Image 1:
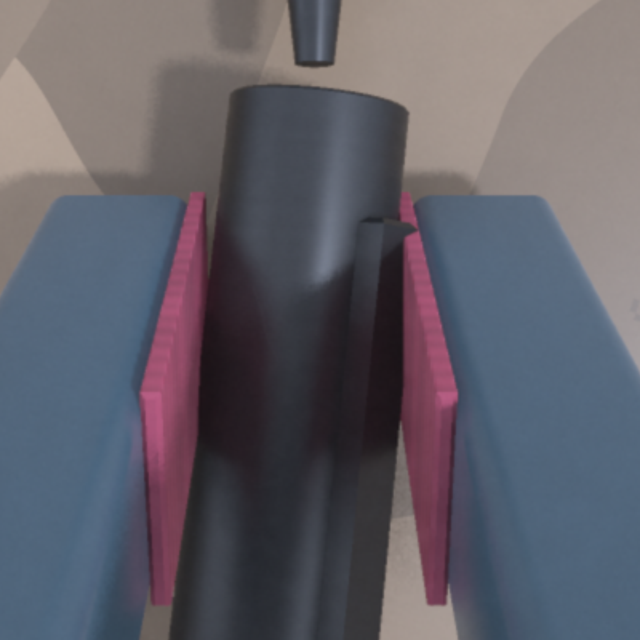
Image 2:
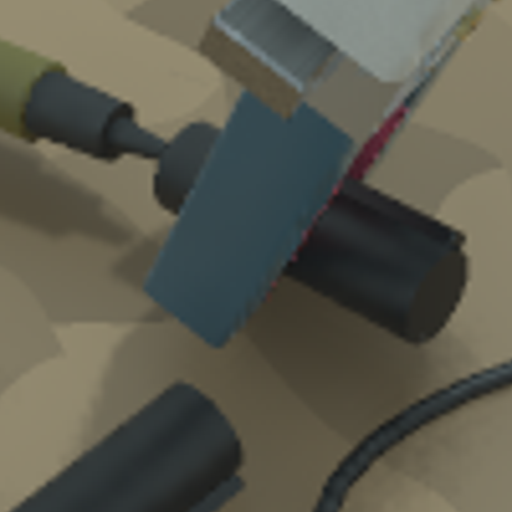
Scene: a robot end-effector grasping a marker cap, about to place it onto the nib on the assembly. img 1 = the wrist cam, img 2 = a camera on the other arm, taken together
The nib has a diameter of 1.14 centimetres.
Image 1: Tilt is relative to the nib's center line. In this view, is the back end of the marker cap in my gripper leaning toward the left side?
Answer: Yes
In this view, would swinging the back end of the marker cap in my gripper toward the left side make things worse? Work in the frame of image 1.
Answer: Yes
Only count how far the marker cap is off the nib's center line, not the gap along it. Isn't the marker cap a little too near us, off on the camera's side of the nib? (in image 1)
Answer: No
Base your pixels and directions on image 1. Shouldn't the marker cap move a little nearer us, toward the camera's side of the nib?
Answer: Yes
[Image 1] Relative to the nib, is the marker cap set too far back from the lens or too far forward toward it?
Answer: Too far back from the lens, 1 mm.
